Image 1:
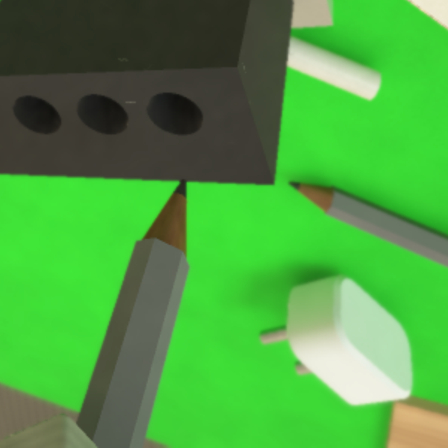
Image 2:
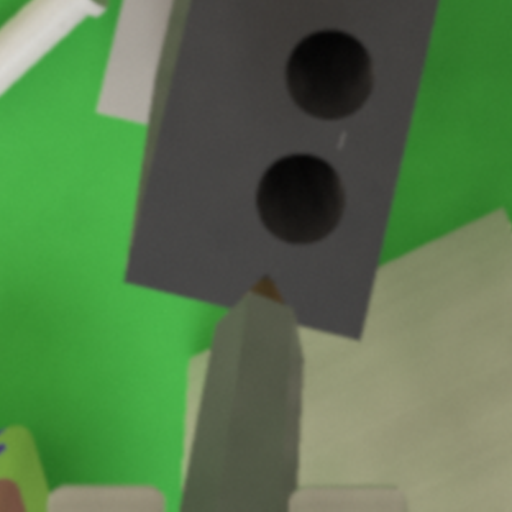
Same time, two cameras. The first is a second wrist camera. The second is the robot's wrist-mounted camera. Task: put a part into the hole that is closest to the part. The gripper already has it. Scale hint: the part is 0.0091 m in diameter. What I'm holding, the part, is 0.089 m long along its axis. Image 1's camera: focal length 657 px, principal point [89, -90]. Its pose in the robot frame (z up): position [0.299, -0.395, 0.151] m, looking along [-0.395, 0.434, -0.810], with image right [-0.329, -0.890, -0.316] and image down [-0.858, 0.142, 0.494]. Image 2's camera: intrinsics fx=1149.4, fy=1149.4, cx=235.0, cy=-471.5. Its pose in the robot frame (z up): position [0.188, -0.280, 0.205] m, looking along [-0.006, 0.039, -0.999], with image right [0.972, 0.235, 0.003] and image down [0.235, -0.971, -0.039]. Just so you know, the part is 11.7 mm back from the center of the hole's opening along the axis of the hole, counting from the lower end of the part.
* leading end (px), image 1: [184, 180]
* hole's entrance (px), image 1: [174, 114]
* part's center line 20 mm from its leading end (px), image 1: [148, 300]
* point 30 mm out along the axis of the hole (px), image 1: [131, 264]
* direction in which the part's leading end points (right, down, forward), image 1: [0.37, -0.60, 0.71]
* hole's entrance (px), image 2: [300, 199]
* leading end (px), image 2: [267, 279]
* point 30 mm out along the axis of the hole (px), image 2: [320, 374]
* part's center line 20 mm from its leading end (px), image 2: [254, 383]
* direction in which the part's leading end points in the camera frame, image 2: [0.08, 0.16, 0.98]
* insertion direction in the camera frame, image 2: [0.00, 0.04, 1.00]
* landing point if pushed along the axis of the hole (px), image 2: [264, 218]
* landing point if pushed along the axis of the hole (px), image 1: [196, 128]
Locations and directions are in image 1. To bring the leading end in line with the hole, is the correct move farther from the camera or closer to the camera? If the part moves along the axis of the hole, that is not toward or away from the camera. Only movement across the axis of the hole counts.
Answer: closer
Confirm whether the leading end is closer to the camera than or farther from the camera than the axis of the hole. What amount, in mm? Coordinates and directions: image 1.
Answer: 1.9 mm farther
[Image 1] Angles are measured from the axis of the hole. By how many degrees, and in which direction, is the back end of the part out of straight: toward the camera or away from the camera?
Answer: 9°, away from the camera
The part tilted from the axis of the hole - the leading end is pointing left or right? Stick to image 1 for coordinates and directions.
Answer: right
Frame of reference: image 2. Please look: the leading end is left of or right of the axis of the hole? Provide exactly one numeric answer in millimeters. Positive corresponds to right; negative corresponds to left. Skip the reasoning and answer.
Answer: -4.5
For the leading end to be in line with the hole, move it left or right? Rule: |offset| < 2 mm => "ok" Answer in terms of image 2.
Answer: right
